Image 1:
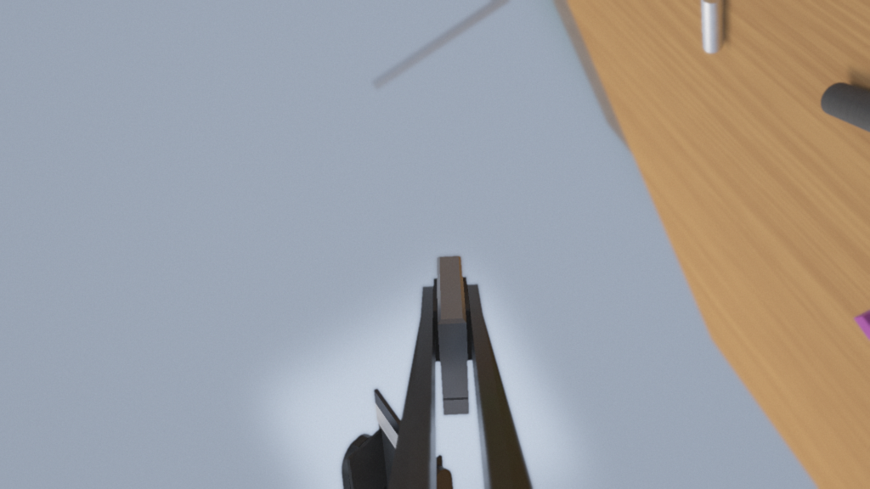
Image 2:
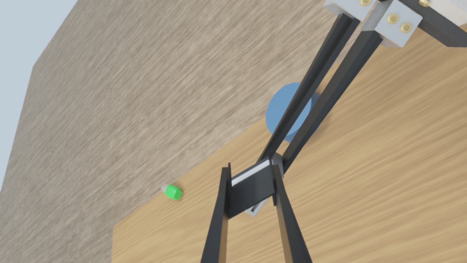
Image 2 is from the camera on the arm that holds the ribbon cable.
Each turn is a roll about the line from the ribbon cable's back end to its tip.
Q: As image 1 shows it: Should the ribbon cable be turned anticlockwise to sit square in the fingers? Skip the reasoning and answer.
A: Yes
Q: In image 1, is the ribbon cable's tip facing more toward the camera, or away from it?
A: Toward
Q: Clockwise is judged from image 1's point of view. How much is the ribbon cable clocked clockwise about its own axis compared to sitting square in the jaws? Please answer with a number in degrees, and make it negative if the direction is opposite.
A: +29
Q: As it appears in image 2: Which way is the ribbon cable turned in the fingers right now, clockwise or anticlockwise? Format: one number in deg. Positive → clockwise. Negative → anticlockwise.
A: -29
